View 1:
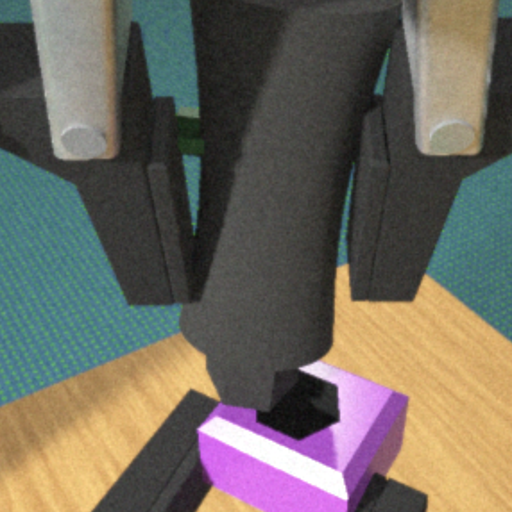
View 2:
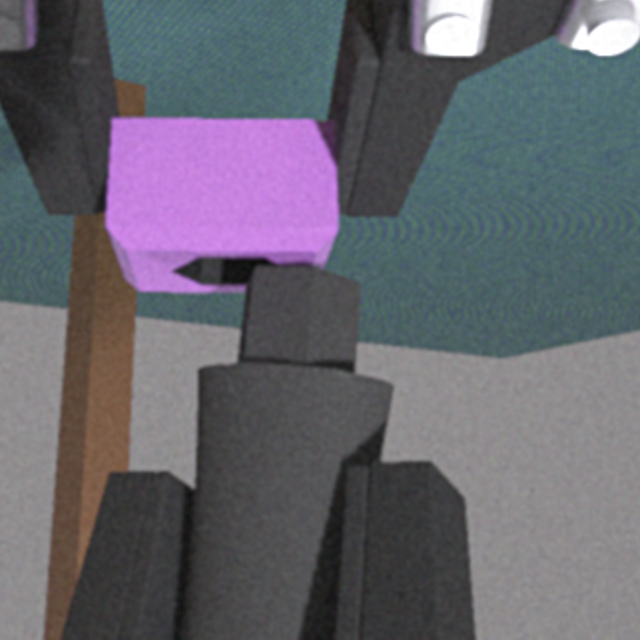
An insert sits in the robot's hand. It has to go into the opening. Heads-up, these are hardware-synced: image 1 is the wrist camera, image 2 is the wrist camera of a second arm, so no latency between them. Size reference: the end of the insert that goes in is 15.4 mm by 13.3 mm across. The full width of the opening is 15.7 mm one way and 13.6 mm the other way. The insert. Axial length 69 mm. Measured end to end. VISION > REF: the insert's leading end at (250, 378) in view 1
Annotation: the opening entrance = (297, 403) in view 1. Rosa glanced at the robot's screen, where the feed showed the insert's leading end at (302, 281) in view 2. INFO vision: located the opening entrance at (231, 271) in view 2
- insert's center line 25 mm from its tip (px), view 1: (263, 269)
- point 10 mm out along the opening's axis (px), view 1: (298, 360)
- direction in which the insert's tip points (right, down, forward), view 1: [-0.10, 0.74, 0.67]
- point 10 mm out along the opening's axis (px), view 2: (231, 351)
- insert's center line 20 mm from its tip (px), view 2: (286, 446)
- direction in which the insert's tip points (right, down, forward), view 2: [0.13, -0.91, 0.39]
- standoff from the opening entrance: 1.2 mm
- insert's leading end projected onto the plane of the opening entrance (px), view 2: (302, 272)
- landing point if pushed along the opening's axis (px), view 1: (251, 383)
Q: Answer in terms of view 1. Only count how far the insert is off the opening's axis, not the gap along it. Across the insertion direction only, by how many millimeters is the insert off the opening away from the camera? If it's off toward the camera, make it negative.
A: +4.5 mm
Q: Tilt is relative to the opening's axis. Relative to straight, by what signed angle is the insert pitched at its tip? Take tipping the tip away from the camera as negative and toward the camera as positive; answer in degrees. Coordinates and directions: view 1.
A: -3.7°
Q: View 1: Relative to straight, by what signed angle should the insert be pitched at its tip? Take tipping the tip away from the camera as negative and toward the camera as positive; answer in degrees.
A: +3.7°
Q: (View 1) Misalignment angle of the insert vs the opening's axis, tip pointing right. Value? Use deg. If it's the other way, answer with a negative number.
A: -5.8
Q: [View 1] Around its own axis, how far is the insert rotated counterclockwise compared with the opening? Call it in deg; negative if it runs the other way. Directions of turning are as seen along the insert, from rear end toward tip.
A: 23.6
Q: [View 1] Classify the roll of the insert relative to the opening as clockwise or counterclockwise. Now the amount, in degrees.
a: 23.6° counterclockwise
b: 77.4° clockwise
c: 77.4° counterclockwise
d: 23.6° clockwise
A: a
